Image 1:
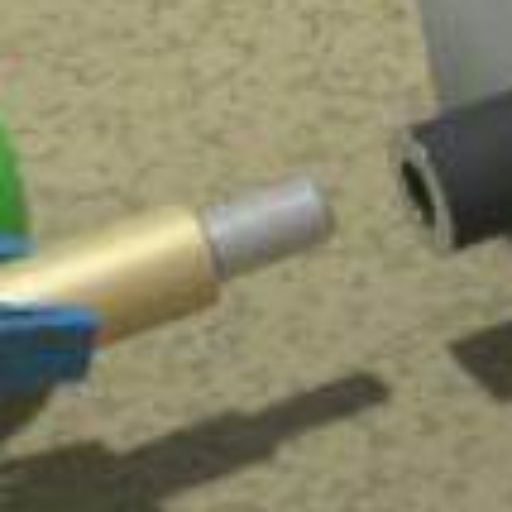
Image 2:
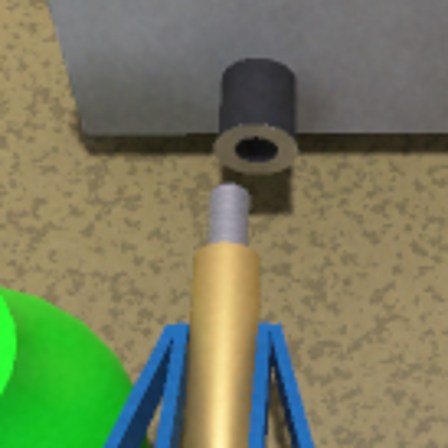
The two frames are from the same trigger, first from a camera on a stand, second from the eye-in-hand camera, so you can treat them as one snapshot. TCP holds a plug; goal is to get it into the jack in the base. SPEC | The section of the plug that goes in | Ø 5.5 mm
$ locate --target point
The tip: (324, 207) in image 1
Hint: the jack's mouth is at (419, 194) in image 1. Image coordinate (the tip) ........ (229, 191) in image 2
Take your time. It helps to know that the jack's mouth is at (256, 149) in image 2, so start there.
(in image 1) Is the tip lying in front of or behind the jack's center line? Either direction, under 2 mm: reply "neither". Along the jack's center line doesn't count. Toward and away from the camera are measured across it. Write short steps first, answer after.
Image 1: tip at (324, 207), jack at (419, 194)
Image 2: tip at (229, 191), jack at (256, 149)
Let g be the gap along the axis, d the offset away from image 1's camera, and s the offset downward in image 1
s ≈ -1.6 mm
In image 1 it looks 7.3 mm out along the axis: 0.96 g + 0.28 d = 7.3
In image 2 it looks -3.4 mm across the axis (right is positive): -0.79 d + 0.61 s = -3.4
Solving: g = 6.7 mm, d = 3.1 mm
Answer: Behind

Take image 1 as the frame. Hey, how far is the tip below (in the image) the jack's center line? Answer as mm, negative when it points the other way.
-1.6

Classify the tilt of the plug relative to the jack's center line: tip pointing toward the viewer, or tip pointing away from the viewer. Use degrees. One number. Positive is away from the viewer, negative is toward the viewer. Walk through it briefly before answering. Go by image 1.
If it were straight, the plug would be seen about 75° from end-on
It's seen about 74° from end-on
Its back end leans 75 - 74 = 1° toward the viewer, so its tip points away from the viewer
Answer: 1
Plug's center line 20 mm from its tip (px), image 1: (87, 293)
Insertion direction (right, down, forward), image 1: [0.83, -0.36, 0.43]
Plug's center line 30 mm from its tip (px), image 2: (222, 391)
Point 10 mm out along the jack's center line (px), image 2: (253, 210)
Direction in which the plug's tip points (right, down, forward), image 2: [-0.03, -0.83, 0.55]
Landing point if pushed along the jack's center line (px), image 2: (231, 151)
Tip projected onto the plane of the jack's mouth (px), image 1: (402, 178)

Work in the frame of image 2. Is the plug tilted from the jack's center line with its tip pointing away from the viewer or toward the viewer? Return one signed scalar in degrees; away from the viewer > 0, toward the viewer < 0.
1
